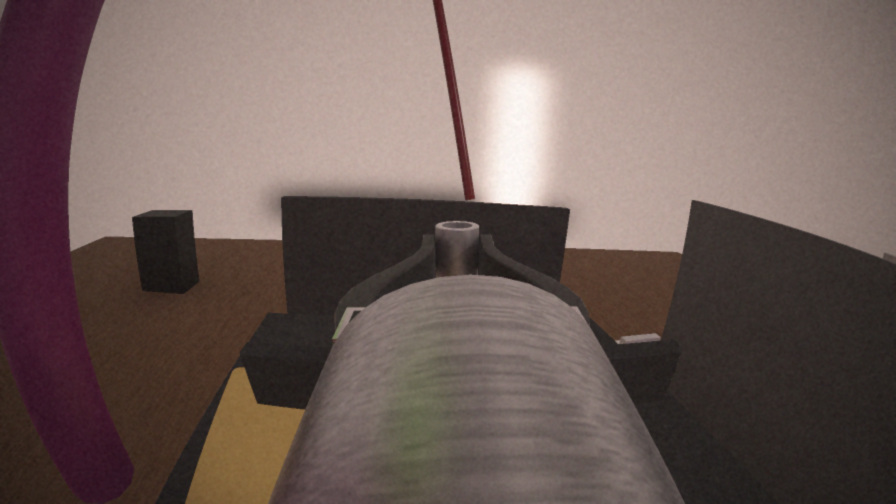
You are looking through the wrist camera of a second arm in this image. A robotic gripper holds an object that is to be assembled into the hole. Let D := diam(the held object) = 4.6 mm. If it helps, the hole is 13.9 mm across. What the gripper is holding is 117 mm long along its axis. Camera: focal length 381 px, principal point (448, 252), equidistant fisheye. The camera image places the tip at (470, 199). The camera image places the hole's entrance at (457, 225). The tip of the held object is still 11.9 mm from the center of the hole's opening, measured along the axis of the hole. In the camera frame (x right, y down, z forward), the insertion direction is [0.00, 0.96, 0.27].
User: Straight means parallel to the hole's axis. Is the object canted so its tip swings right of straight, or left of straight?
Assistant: Right
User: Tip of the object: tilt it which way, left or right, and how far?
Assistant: 9° to the left
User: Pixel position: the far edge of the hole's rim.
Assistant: (457, 222)
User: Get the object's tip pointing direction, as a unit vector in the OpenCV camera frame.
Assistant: [0.15, 0.98, 0.13]
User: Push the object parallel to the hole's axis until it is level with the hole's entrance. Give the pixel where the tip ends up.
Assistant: (469, 226)
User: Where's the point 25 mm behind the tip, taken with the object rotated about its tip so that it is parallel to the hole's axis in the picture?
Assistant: (470, 142)
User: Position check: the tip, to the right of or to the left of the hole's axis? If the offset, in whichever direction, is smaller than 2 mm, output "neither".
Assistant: right
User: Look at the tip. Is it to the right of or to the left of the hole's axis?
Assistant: right
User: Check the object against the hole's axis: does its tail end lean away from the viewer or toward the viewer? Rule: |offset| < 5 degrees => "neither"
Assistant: away
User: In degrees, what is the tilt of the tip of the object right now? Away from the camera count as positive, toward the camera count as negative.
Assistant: -8°
